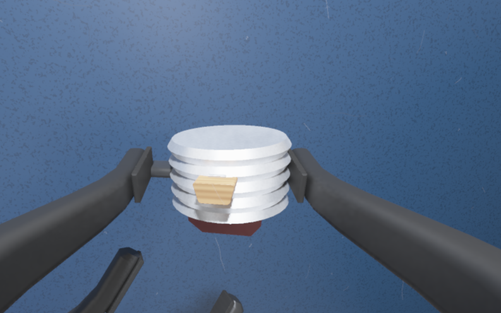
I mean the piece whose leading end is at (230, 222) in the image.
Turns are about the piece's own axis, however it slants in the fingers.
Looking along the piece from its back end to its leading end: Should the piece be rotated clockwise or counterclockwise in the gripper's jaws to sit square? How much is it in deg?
13 degrees counterclockwise
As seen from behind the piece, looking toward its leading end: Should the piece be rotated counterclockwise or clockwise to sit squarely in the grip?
counterclockwise
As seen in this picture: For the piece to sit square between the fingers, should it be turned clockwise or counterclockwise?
counterclockwise
